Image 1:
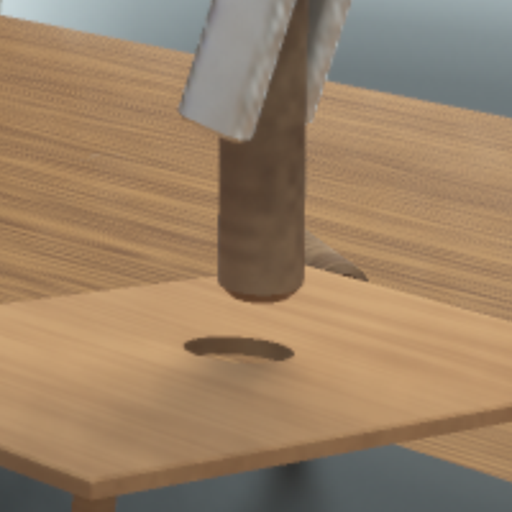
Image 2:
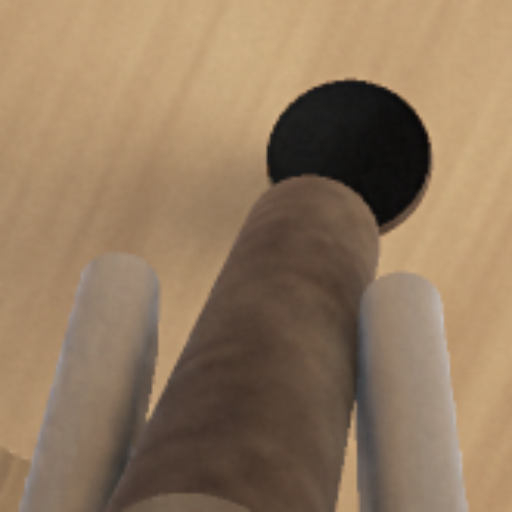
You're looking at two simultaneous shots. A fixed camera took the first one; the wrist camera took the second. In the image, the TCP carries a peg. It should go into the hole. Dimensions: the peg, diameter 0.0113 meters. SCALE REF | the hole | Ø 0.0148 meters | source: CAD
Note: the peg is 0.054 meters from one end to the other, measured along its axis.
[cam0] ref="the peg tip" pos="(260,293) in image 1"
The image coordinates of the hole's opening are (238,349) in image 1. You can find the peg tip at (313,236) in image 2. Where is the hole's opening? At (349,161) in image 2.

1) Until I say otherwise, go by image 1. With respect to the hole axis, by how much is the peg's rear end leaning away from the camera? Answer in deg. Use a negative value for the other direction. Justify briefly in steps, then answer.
Tip at (260,293)
20 mm back along its center line: (262,146)
If it were straight, that would be at (269,143)
The difference has a component of 2.7 px towards the camera
At about 1.27 px/mm, that's 2.7 / 1.27 = 2.1 mm
Its rear end leans asin(2.1 / 20) = 6° that way, so its tip points away from the camera
Answer: -6

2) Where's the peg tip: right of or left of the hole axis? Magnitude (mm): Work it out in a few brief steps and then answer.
Tip at (260,293), hole at (238,349)
Gap along the axis ≈ 8.7 mm
Pushed straight in, it lands at (256,358)
Its miss has a component of 18.3 px right
Scale that way ≈ 7.58 px/mm
Offset = 18.3 / 7.58 = 2.4 mm
Answer: Right, 2.4 mm

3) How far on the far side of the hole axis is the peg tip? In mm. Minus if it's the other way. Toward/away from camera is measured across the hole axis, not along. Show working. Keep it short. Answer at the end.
Image 1: tip at (260,293), hole at (238,349)
Image 2: tip at (313,236), hole at (349,161)
Let g be the gap along the axis, d the offset away from image 1's camera, and s the offset to the right in image 1
s ≈ 2.4 mm
In image 1 it looks 7.4 mm out along the axis: 0.97 g + 0.23 d = 7.4
In image 2 it looks -3.7 mm across the axis (right is positive): 0.97 d + 0.24 s = -3.7
Solving: g = 8.7 mm, d = -4.4 mm
Answer: -4.4

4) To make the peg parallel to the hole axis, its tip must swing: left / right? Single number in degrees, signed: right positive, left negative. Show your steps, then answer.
Tip at (260,293)
20 mm back along its center line: (262,146)
If it were straight, that would be at (269,143)
The difference has a component of 7.2 px left
At about 7.69 px/mm, that's 7.2 / 7.69 = 0.9 mm
Its rear end leans asin(0.9 / 20) = 3° that way, so its tip points right
Answer: -3
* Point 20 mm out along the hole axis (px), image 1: (247,201)
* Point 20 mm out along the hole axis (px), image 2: (359,237)
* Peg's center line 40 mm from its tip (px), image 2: (236,475)
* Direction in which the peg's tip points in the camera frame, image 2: [0.13, -0.12, 0.98]
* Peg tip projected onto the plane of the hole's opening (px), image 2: (312,203)

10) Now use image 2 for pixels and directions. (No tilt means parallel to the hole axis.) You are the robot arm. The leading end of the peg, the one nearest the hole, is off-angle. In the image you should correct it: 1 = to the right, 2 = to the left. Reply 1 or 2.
2
